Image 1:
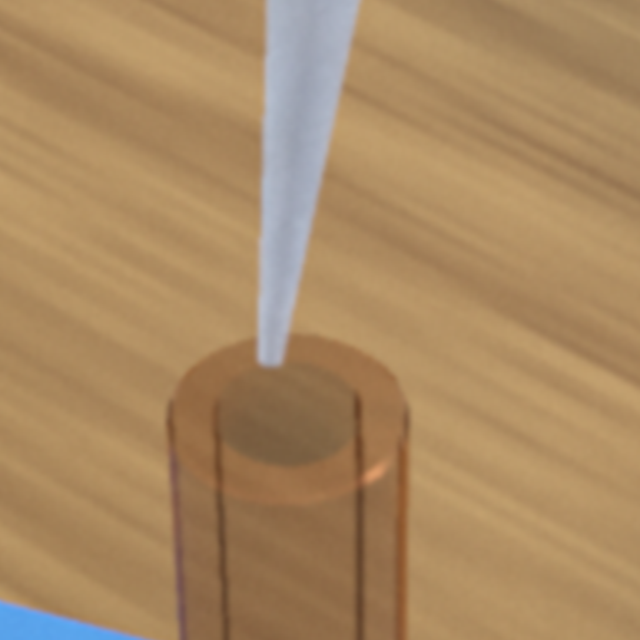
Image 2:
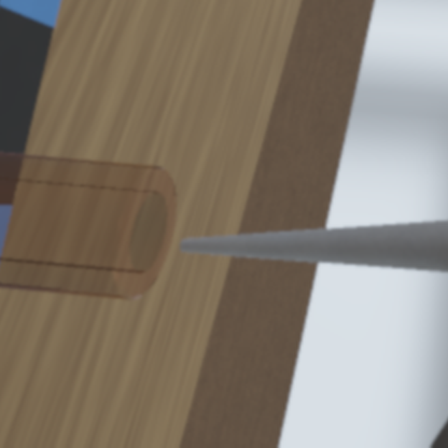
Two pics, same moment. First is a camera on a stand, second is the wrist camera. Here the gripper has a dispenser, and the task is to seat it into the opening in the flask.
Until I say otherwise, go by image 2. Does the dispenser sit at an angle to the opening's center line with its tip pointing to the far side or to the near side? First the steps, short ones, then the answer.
If it were straight, the dispenser would be seen about 69° from end-on
It's seen about 63° from end-on
Its tail end leans 69 - 63 = 6° to the near side, so its tip points to the far side
Answer: far side

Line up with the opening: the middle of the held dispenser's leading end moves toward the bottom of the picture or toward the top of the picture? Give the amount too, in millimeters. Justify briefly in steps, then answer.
Tip at [183, 245], opening at [149, 231]
Gap along the axis ≈ 4.3 mm
Pushed straight in, it lands at [147, 242]
Its miss has a component of 10.5 px toward the bottom of the picture
Scale that way ≈ 8.92 px/mm
Offset = 10.5 / 8.92 = 1.2 mm
Answer: 1.2 mm up

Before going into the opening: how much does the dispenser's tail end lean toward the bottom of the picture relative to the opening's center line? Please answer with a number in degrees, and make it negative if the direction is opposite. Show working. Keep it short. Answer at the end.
Tip at [183, 245]
20 mm back along its center line: [348, 245]
If it were straight, that would be at [350, 260]
The difference has a component of 14.5 px toward the top of the picture
At about 8.99 px/mm, that's 14.5 / 8.99 = 1.6 mm
Its tail end leans asin(1.6 / 20) = 5° that way, so its tip points toward the bottom of the picture
Answer: -5
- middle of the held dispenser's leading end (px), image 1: [269, 358]
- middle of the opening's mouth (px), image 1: [288, 413]
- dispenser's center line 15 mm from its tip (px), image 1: [292, 167]
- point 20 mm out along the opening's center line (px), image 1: [282, 172]
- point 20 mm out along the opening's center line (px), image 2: [316, 246]
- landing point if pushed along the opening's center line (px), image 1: [271, 407]

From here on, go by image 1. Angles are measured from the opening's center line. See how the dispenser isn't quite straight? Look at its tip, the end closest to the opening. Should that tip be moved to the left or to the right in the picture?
Right

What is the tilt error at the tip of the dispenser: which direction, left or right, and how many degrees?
Left, 6°
